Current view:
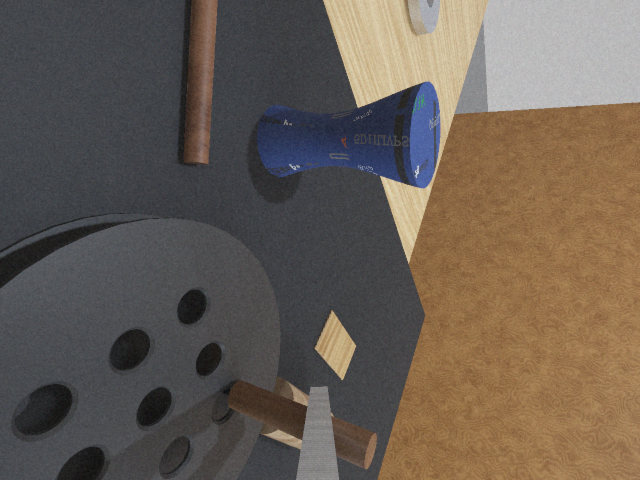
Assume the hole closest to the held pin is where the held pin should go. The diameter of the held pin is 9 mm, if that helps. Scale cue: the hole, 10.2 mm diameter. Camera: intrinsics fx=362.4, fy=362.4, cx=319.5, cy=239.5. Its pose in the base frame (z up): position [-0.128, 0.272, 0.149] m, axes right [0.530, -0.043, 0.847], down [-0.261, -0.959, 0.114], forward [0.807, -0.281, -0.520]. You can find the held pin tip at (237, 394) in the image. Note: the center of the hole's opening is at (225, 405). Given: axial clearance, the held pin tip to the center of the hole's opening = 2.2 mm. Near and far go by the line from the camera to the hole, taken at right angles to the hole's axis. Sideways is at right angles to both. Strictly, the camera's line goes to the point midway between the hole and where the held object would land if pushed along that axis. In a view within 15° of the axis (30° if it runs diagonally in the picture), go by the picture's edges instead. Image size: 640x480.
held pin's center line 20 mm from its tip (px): (287, 415)
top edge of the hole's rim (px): (233, 390)
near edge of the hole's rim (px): (216, 401)
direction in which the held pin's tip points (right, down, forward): [-0.87, -0.12, 0.47]
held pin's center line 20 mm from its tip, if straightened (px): (285, 416)
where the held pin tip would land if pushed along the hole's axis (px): (232, 392)
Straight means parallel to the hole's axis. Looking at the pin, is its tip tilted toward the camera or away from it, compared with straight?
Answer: toward
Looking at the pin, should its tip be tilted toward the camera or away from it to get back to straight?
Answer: away
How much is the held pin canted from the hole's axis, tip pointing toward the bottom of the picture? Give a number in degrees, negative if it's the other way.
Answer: 1
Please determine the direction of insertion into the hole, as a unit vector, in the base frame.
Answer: [0.00, 0.00, -1.00]
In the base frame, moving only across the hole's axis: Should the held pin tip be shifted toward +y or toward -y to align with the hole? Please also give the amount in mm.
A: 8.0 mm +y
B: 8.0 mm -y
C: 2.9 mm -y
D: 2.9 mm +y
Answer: C
